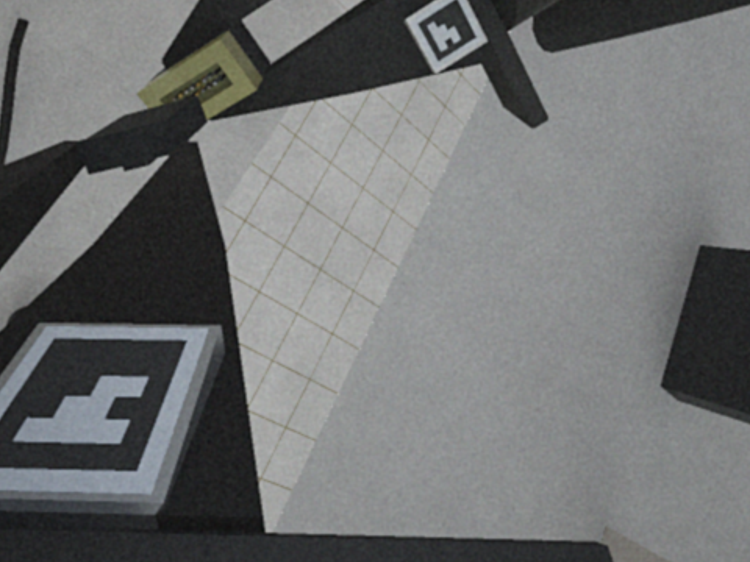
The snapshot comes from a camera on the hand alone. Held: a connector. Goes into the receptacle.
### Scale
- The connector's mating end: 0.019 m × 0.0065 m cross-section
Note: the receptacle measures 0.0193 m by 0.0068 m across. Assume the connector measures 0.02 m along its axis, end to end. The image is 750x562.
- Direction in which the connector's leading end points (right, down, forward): [0.09, -0.39, 0.92]
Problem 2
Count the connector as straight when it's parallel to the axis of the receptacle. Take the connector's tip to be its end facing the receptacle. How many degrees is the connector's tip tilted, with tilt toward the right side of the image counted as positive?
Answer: 4°
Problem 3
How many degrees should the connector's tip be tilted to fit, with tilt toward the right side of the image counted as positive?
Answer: -4°
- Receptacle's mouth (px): [196, 91]
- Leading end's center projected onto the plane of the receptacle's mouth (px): [188, 91]
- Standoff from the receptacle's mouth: 17.6 mm
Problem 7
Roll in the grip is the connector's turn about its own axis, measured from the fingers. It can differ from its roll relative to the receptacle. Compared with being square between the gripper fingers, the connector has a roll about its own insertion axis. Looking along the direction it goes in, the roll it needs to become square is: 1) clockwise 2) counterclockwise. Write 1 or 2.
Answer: 1
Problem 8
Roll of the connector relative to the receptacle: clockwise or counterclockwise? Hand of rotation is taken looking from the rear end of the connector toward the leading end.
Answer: Clockwise
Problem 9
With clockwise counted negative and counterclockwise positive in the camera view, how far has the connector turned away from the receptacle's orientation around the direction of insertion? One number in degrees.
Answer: -15°
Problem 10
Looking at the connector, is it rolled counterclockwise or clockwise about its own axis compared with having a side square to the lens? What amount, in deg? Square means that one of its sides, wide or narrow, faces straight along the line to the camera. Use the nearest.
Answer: Clockwise, 20°
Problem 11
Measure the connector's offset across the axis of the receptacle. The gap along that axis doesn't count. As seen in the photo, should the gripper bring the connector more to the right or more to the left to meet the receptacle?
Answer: It should bring it more to the right.
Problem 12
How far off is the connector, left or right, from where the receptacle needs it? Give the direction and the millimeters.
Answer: 2.0 mm left
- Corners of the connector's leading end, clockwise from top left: [123, 114], [198, 94], [208, 121], [135, 140]
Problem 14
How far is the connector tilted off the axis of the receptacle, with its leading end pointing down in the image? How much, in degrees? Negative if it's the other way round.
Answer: 5
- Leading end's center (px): [166, 118]
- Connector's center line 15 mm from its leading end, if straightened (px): [142, 146]
